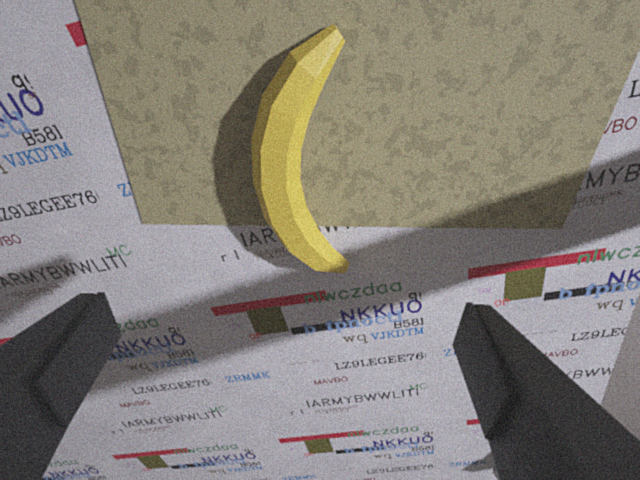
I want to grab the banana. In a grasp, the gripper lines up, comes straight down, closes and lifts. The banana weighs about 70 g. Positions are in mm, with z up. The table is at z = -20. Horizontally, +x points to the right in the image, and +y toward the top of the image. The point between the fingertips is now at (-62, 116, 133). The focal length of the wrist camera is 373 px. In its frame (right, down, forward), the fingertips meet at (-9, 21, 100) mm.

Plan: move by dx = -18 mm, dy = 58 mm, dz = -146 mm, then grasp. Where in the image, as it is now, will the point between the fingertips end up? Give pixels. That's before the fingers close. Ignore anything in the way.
(271, 24)

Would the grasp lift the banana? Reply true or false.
false

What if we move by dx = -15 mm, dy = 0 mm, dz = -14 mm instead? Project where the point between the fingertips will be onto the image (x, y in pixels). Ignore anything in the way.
(241, 283)

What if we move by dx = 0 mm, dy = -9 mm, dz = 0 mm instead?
(288, 341)

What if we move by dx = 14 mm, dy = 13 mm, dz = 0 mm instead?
(338, 281)

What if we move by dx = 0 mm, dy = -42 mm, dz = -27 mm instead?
(298, 344)
